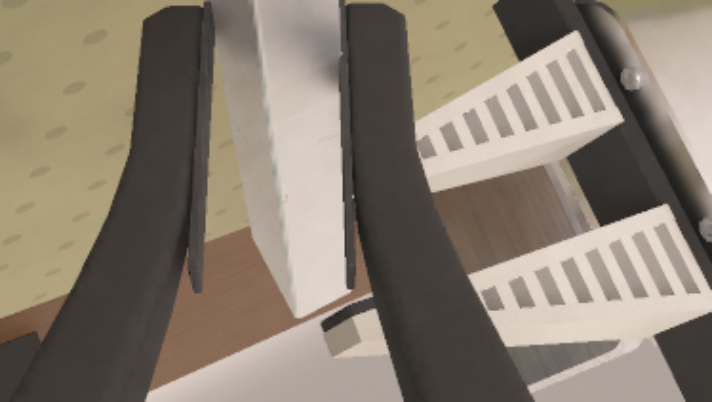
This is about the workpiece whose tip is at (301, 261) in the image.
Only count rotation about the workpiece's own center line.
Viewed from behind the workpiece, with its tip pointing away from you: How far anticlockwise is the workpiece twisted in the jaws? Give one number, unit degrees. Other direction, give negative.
27
